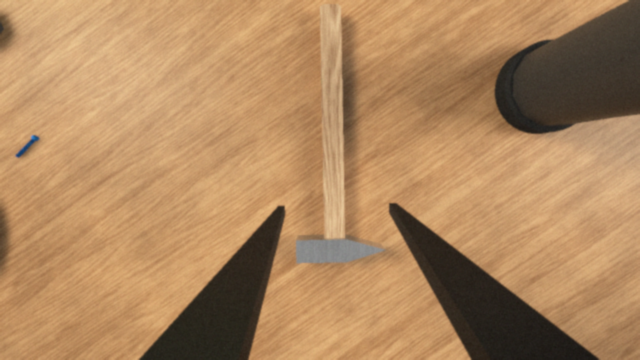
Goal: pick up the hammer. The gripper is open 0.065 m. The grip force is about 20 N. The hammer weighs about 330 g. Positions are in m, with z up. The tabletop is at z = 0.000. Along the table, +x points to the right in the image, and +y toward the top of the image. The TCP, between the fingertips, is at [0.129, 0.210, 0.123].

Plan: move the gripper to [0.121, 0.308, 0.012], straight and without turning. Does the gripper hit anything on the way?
No
